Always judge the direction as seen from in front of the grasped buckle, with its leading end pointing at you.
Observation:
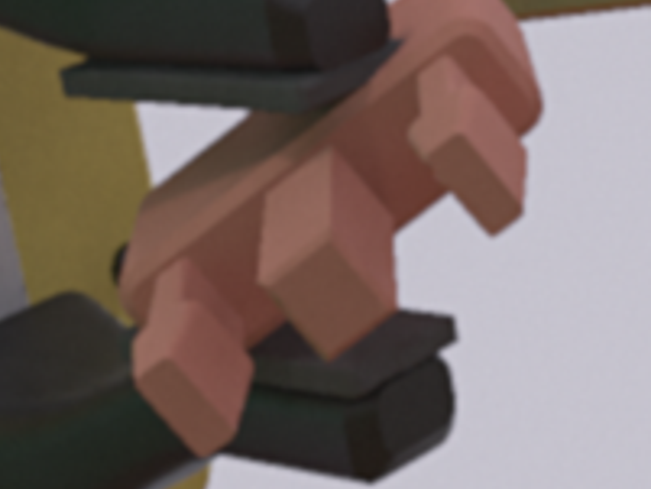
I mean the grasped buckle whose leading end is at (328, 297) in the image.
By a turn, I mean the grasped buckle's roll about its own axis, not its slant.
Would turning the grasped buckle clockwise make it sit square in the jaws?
Yes
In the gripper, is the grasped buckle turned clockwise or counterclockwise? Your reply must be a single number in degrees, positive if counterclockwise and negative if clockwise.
29
